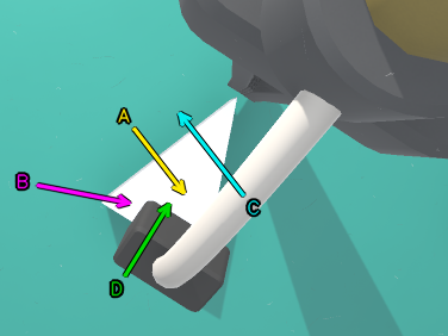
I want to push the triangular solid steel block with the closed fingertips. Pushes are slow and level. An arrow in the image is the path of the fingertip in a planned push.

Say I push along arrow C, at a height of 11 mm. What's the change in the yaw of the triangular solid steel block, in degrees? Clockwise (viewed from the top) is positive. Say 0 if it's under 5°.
-39

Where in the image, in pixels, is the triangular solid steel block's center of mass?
(179, 186)

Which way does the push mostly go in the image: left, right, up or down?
up

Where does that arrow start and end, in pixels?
From (243, 194) to (180, 114)
